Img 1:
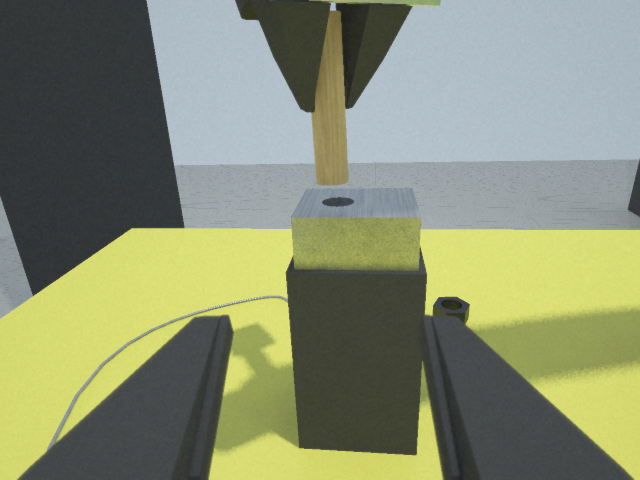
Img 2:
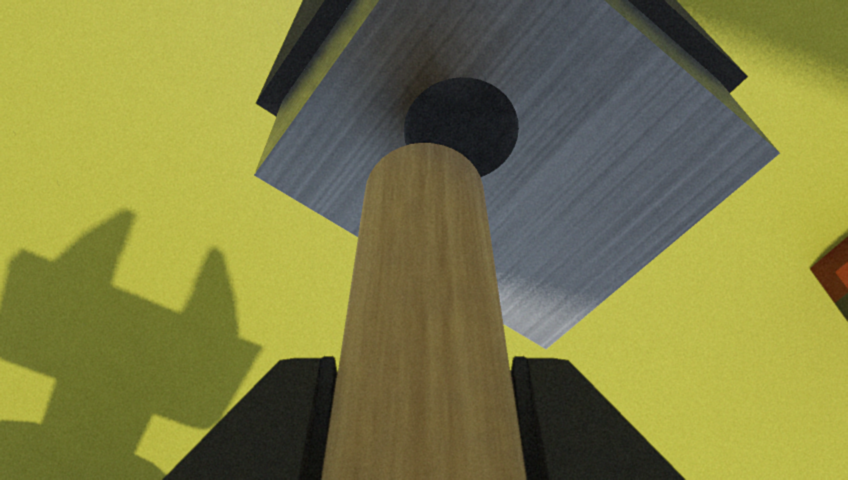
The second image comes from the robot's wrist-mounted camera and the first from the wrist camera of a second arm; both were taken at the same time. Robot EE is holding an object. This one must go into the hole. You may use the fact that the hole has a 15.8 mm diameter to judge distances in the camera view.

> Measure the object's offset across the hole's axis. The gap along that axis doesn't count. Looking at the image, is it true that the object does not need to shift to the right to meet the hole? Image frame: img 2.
No
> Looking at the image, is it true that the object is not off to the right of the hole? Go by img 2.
Yes
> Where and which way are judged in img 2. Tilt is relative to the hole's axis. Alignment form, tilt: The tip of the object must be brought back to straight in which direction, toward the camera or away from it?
The tip must be brought back 3.2° toward the camera.
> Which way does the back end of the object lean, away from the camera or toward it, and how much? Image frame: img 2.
Toward the camera, 3.2 degrees.
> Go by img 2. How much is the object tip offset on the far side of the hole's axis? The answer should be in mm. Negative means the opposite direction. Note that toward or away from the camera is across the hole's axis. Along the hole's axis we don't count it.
+3
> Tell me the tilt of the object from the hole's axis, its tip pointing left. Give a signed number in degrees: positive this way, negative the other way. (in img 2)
+0.1
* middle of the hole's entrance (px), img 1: (338, 201)
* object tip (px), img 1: (332, 182)
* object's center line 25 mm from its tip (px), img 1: (329, 126)
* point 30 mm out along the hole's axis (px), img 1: (336, 139)
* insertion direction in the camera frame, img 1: [0.04, 0.92, 0.38]
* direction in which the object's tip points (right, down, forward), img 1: [0.06, 0.94, 0.33]
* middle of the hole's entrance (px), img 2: (461, 131)
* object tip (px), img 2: (424, 197)
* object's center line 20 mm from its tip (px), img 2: (424, 292)
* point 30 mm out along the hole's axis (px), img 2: (473, 265)
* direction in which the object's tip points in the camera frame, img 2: [0.00, -0.54, 0.84]
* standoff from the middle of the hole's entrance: 11 mm
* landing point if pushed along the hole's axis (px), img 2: (424, 154)
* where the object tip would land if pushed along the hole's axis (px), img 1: (333, 205)
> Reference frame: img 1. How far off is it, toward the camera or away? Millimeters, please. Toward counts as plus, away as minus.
+6 mm
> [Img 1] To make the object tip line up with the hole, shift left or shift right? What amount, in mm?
2 mm right
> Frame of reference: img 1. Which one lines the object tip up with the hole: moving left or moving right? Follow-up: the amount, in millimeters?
2 mm right
